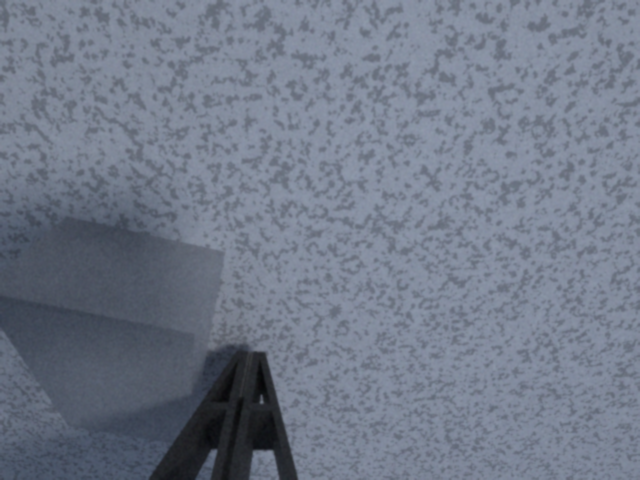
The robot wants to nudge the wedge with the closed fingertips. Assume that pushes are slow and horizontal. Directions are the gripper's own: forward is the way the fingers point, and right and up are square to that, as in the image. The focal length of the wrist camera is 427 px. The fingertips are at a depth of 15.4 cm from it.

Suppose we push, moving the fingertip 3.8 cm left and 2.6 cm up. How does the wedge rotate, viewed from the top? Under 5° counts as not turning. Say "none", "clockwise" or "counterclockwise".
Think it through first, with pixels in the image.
The push goes from [252, 369] to [132, 308].
In the image, it goes mostly left.
The center of mass is at [126, 344]. Projected to the push's height, it's at [129, 339].
The push's line passes above the center of mass.
Pushing left, above the center of mass, turns it counterclockwise.
Answer: counterclockwise
